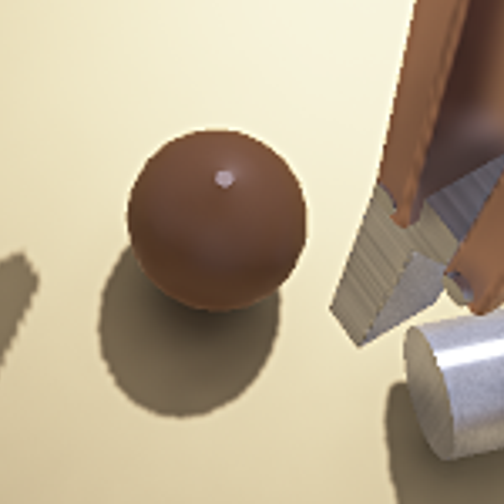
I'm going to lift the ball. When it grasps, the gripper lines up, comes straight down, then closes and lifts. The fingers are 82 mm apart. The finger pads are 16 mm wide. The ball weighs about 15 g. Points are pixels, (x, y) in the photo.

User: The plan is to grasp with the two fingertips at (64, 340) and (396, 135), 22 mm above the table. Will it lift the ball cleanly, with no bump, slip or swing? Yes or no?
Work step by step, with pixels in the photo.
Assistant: Way in: clear.
The fingers overlap it by 15 mm from their tips.
Width at the pads: 35 mm
Once gripped, the pads press on it about 10° from head-on.
Weight: about 15 g
Center of mass: (216, 219), 6 mm horizontally from the middle of where it's gripped
The pads can hold that.
Answer: Yes
